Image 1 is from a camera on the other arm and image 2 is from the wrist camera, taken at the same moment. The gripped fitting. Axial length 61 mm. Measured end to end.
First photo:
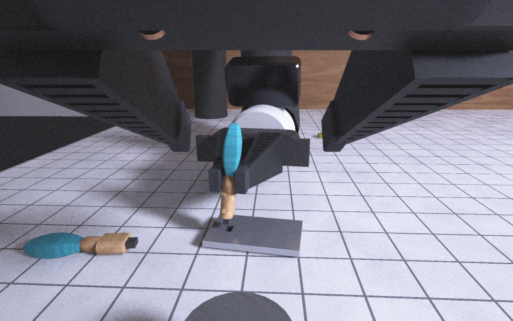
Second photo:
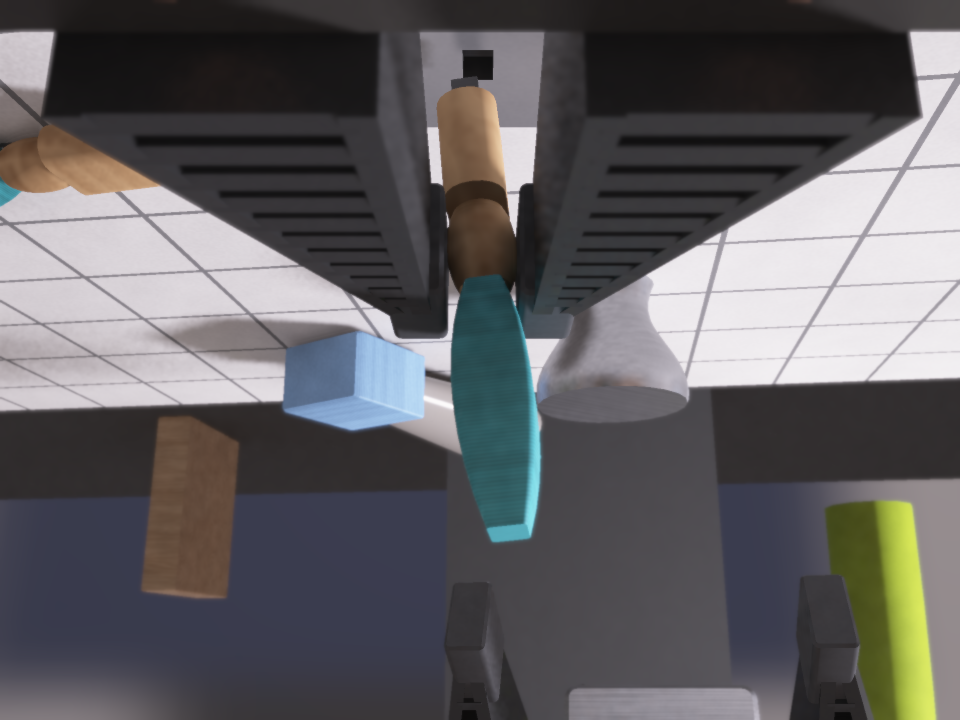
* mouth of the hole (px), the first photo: [229, 228]
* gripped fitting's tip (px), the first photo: [226, 222]
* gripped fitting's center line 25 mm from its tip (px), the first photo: [229, 183]
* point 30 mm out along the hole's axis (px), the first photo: [227, 183]
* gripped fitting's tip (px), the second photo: [466, 92]
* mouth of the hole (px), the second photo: [477, 65]
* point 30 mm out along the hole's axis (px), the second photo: [477, 266]
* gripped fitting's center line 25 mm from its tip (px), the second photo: [481, 250]
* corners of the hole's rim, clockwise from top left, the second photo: [462, 50], [493, 50], [493, 80], [463, 80]
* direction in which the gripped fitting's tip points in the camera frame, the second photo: [-0.08, -0.91, 0.40]
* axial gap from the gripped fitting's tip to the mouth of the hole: 4 mm
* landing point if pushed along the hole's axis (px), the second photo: [466, 66]
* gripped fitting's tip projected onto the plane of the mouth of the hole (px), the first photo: [226, 228]

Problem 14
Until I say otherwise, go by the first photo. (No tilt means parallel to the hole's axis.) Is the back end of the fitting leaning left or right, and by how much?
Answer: Right, 7°

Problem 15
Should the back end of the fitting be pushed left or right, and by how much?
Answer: Left, 7°

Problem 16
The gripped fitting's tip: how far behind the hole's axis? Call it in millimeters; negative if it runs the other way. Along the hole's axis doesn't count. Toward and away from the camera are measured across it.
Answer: 0

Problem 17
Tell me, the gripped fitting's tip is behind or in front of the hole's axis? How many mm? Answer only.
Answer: 0 mm

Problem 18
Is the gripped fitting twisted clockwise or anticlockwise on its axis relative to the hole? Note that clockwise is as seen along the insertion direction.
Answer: anticlockwise

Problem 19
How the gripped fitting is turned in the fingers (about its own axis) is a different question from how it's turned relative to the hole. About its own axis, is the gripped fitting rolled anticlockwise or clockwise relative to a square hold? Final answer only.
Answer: anticlockwise

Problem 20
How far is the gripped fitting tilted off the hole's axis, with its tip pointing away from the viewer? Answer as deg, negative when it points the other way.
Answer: -5

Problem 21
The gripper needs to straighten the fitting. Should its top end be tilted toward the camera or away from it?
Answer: toward

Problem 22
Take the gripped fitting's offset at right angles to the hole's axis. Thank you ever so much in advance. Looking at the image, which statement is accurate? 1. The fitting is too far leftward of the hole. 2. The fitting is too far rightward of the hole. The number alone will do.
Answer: 1

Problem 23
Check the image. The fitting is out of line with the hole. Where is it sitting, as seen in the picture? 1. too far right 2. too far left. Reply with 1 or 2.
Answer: 2

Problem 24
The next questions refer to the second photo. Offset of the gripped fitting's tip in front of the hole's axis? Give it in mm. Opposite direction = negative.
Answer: 0

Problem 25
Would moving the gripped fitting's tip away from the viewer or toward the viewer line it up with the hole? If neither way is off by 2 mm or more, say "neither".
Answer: neither
